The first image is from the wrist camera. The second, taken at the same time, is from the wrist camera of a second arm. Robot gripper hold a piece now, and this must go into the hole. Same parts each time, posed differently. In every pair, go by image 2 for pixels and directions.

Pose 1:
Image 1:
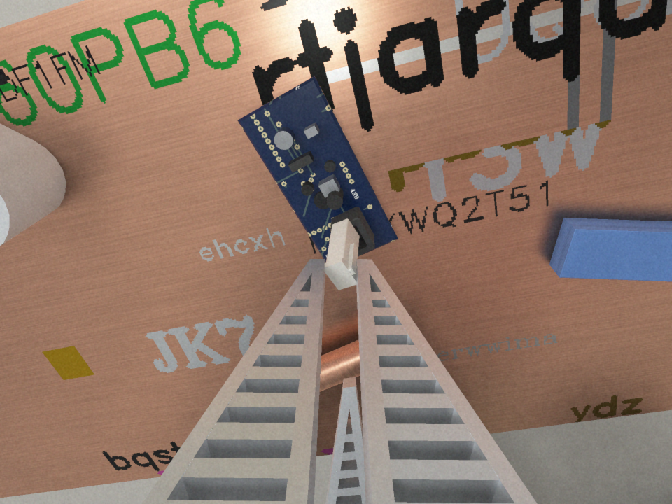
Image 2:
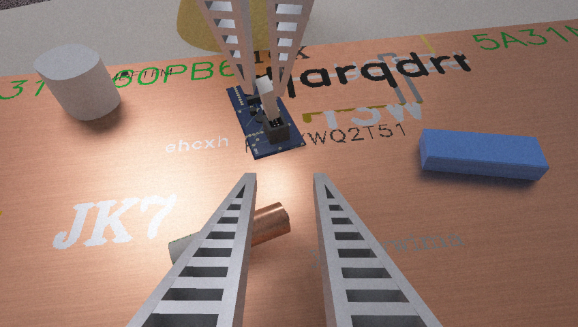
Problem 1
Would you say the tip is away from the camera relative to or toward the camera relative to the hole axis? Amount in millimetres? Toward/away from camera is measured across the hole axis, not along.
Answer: 5 mm away
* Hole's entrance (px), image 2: (275, 120)
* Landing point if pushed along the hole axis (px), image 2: (272, 115)
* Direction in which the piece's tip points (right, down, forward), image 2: [0.14, 0.47, 0.87]

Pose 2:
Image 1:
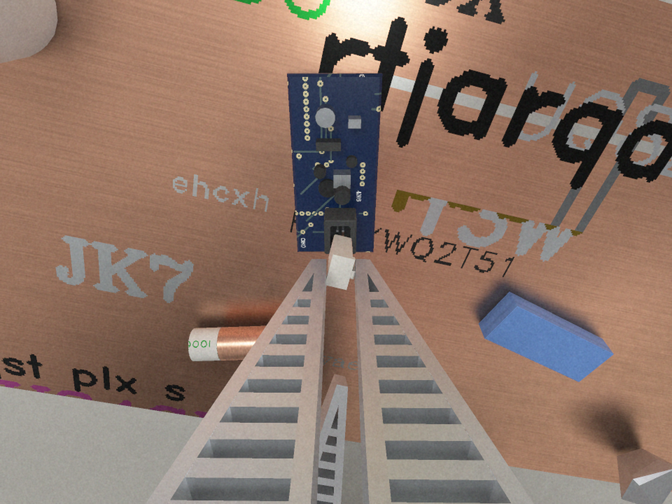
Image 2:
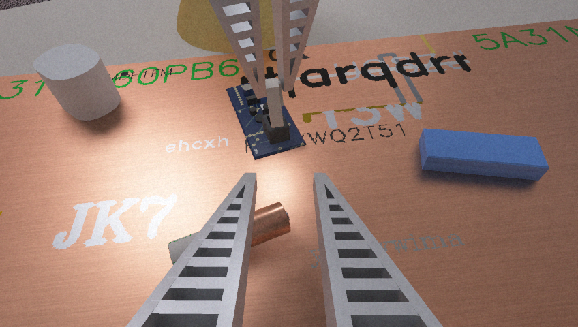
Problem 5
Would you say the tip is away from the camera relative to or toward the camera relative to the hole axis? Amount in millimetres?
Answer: 3 mm toward
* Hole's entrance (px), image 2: (275, 120)
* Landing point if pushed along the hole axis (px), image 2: (277, 124)
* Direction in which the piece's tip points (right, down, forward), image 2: [0.12, 0.77, 0.63]

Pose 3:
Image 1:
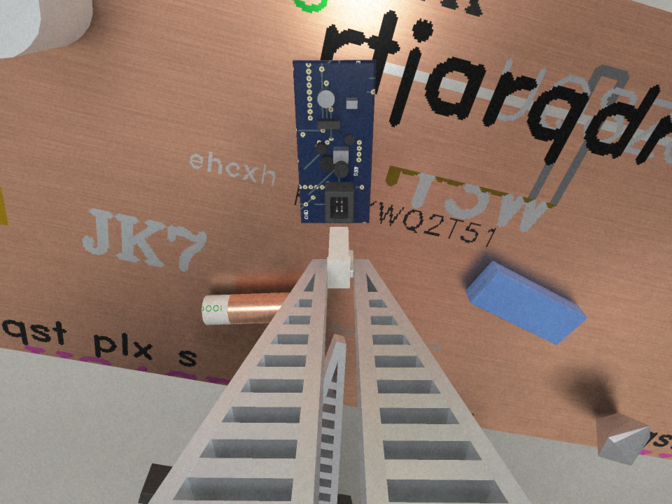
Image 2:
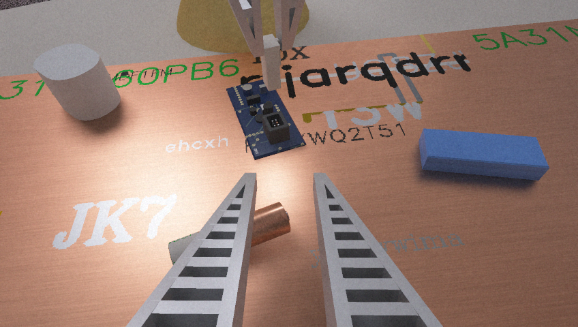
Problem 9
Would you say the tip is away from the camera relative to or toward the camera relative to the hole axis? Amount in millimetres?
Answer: 0 mm
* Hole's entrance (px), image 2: (275, 120)
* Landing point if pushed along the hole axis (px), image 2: (275, 120)
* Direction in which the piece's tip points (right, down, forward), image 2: [0.05, 0.64, 0.77]

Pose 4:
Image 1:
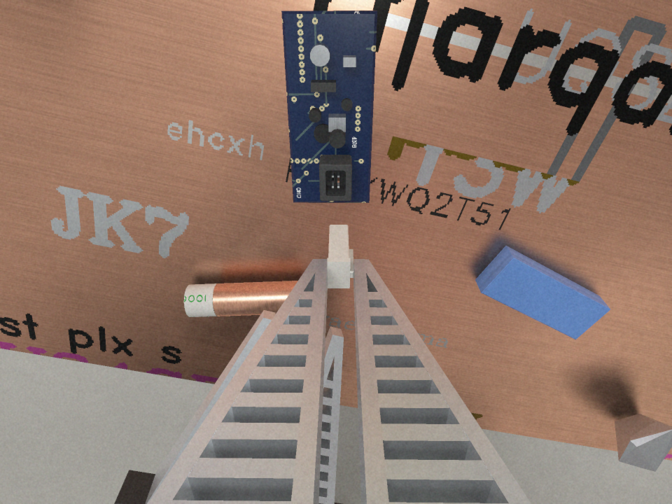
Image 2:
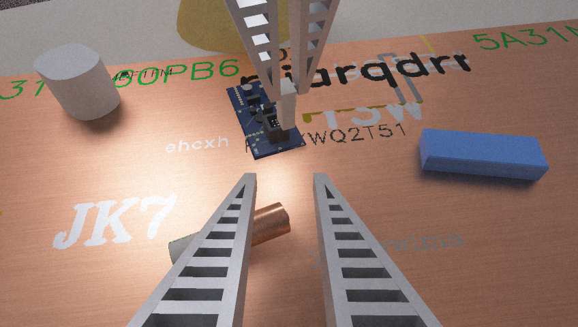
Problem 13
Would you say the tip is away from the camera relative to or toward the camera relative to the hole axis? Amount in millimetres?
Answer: 14 mm toward
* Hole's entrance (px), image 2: (275, 120)
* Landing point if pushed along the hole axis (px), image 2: (286, 138)
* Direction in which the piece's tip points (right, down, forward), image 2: [0.03, 0.60, 0.80]

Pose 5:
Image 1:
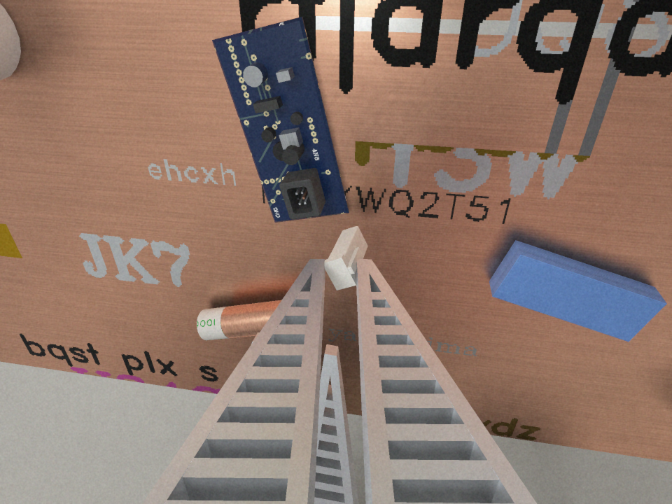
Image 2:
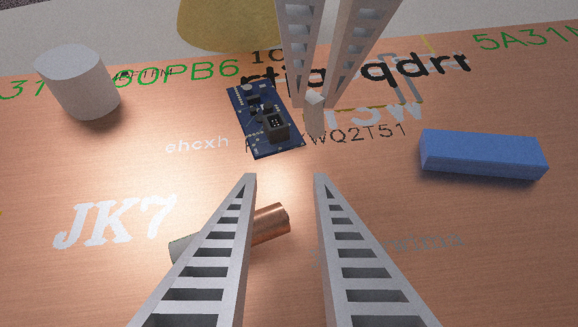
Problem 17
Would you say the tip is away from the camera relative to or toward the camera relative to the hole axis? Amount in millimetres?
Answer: 11 mm toward
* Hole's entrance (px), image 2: (275, 120)
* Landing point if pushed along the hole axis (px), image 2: (315, 133)
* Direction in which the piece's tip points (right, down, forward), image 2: [0.14, 0.65, 0.75]

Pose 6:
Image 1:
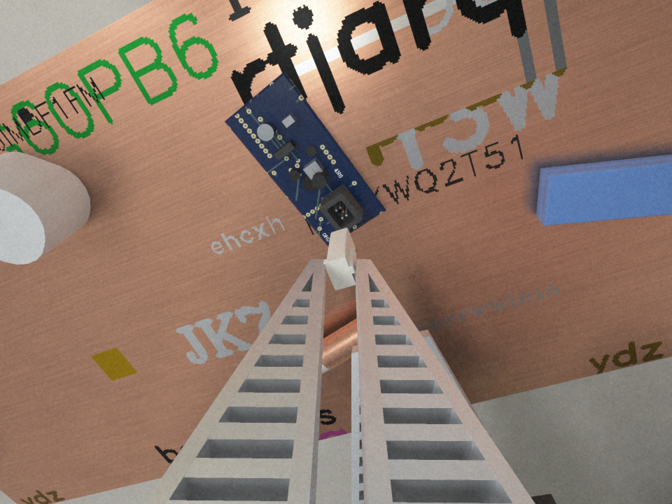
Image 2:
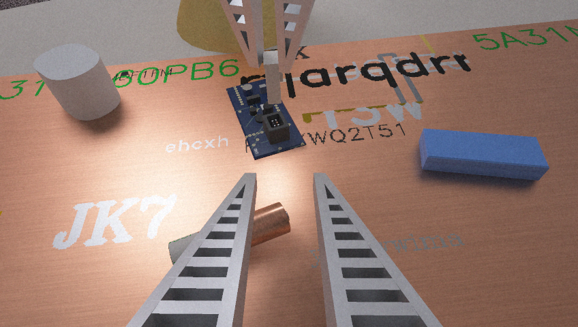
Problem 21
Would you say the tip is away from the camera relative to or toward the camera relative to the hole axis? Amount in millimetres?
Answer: 3 mm toward
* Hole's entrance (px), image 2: (275, 120)
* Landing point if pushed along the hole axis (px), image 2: (276, 124)
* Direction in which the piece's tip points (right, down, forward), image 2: [0.05, 0.64, 0.77]
